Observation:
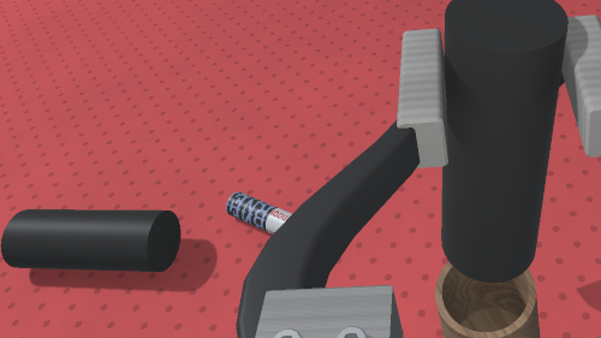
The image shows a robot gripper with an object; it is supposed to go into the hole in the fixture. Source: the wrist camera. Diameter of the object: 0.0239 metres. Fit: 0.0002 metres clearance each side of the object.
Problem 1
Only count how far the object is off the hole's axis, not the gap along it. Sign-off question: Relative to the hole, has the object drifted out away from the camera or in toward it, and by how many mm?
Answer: In toward the camera, 4 mm
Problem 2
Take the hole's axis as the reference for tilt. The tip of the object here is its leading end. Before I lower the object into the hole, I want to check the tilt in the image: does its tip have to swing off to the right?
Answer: Yes
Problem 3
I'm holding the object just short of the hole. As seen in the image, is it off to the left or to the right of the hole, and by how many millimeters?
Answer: To the right, 3 mm
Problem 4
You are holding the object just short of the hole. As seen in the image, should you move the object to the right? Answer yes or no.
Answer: No
